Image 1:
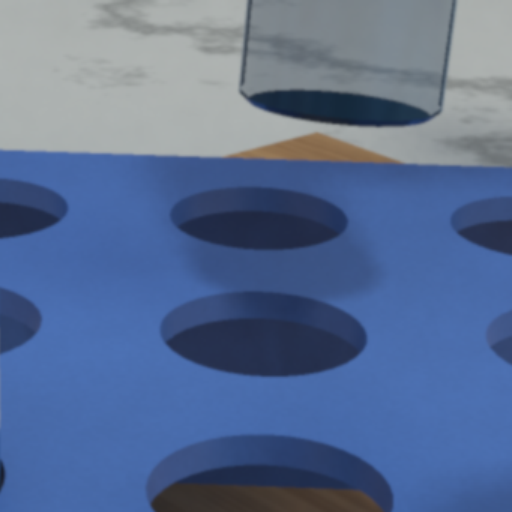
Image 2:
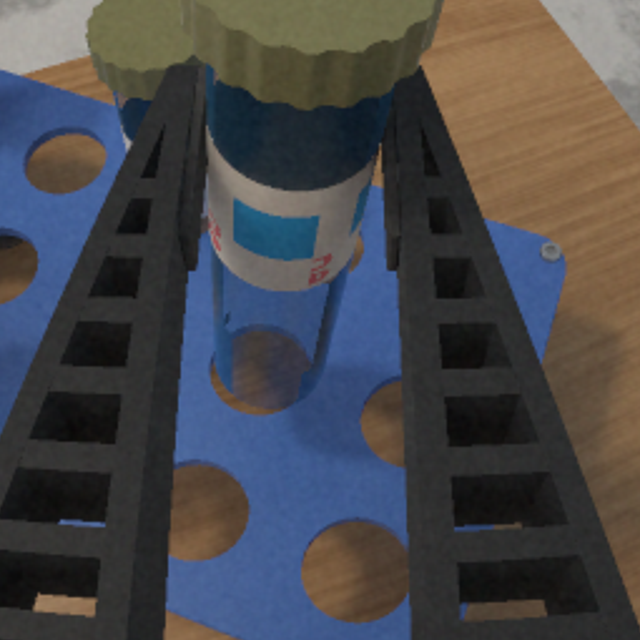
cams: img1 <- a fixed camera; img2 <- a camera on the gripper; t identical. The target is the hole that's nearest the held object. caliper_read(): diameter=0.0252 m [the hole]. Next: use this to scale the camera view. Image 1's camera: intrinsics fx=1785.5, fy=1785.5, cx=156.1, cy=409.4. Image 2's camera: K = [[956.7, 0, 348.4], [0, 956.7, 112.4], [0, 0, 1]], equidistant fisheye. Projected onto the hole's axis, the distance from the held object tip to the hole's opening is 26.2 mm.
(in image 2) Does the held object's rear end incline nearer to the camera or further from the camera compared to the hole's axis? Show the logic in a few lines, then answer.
Tip at (269, 358)
50 mm back along its center line: (280, 255)
If it were straight, that would be at (256, 232)
The difference has a component of 24.2 px nearer to the camera
At about 4.84 px/mm, that's 24.2 / 4.84 = 5.0 mm
Its rear end leans asin(5.0 / 50) = 6° that way, so its tip points further from the camera
Answer: Nearer
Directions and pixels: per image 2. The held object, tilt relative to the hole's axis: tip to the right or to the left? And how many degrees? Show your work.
Tip at (269, 358)
50 mm back along its center line: (280, 255)
If it were straight, that would be at (256, 232)
The difference has a component of 21.4 px to the right
At about 5.78 px/mm, that's 21.4 / 5.78 = 3.7 mm
Its rear end leans asin(3.7 / 50) = 4° that way, so its tip points to the left
Answer: Left, 4 deg
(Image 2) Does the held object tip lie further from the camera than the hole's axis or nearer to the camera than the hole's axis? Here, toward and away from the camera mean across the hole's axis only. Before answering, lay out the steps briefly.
Image 2: tip at (269, 358), hole at (260, 368)
Image 1: tip at (339, 107), hole at (263, 332)
Let g be the gap along the axis, d the offset away from image 2's camera, and s the offset to the right in image 2
s ≈ 2.5 mm
In image 2 it looks 2.0 mm out along the axis: 0.43 g + 0.9 d - 0.01 s = 2.0
In image 1 it looks 26.9 mm out along the axis: 0.91 g - 0.21 d + 0.35 s = 26.9
Solving: g = 26.2 mm, d = -10.3 mm
Answer: Nearer
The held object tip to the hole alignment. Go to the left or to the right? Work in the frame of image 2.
Left
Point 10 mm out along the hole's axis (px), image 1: (267, 255)
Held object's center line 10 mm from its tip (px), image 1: (349, 22)
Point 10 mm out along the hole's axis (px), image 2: (257, 350)
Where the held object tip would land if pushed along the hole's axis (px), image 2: (275, 405)
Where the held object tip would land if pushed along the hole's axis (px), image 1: (324, 310)
